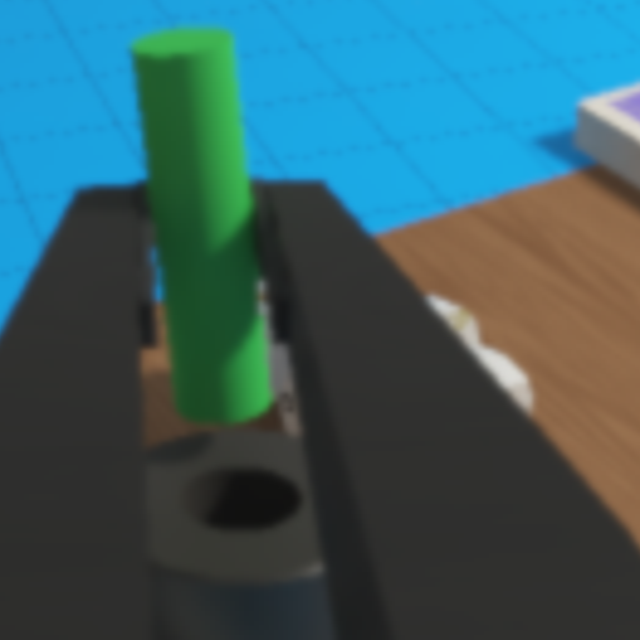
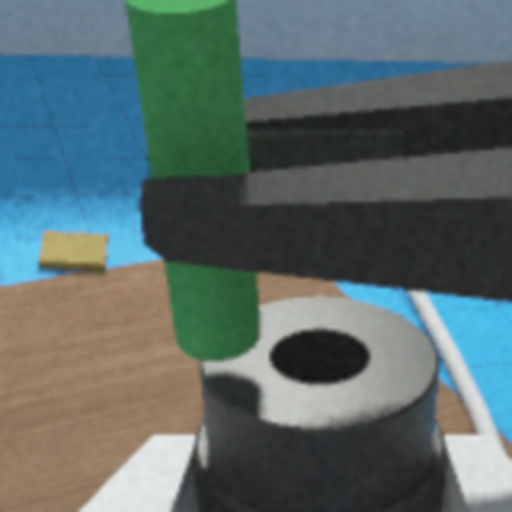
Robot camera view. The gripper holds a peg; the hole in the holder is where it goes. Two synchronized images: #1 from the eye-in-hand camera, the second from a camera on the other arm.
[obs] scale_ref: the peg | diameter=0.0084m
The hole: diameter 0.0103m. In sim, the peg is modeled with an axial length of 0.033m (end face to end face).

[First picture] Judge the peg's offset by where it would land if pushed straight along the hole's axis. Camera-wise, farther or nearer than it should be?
Farther
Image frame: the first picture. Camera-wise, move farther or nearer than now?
Nearer
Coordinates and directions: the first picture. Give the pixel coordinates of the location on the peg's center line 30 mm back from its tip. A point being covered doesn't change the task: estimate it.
(185, 73)
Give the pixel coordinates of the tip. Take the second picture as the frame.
(218, 334)
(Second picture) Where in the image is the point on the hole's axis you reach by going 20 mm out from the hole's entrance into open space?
(319, 169)
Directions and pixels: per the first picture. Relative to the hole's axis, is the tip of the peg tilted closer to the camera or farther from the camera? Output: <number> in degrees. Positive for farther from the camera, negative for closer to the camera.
-1
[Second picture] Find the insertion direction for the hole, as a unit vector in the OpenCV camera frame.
[0.00, 0.81, 0.58]
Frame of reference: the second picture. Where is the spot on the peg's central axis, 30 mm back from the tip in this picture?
(184, 28)
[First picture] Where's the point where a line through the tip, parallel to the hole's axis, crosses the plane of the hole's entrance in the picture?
(222, 439)
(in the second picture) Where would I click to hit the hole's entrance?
(319, 355)
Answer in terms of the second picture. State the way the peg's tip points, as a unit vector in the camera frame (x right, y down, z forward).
[0.02, 0.75, 0.66]
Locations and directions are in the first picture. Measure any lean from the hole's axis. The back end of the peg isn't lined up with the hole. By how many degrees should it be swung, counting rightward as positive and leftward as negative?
+6°
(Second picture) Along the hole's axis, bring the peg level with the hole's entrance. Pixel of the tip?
(220, 366)
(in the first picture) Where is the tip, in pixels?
(222, 402)
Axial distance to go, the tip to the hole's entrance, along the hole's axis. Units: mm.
4 mm
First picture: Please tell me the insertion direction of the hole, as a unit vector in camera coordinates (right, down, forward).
[0.03, 0.94, 0.35]
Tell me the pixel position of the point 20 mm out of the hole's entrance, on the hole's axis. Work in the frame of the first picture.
(242, 280)
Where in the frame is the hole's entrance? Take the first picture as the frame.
(240, 498)
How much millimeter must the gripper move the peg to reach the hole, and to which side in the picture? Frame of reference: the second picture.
10 mm to the right
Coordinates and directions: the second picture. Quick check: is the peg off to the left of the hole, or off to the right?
It's off to the left.
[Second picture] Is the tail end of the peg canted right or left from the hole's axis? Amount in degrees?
left, 1 degree
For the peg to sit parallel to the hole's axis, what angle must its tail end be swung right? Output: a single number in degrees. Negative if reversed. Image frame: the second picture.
1
